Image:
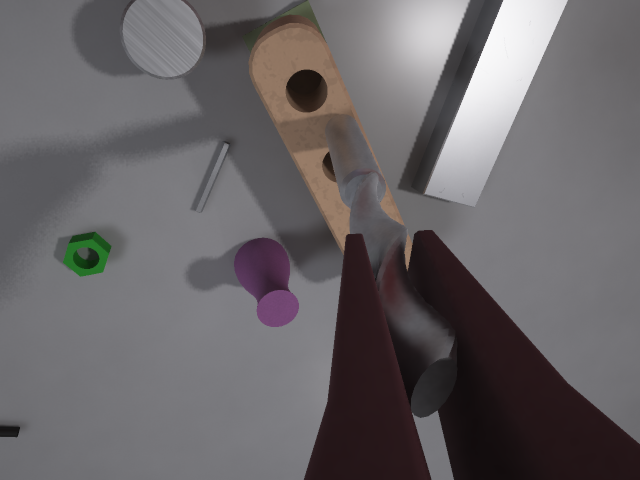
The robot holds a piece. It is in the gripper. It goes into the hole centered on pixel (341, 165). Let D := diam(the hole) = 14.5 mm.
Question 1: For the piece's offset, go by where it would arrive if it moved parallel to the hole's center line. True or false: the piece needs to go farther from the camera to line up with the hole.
True
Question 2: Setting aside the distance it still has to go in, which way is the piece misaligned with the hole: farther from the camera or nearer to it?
Nearer
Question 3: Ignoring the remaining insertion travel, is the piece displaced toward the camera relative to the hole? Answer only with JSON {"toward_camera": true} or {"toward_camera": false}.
{"toward_camera": true}
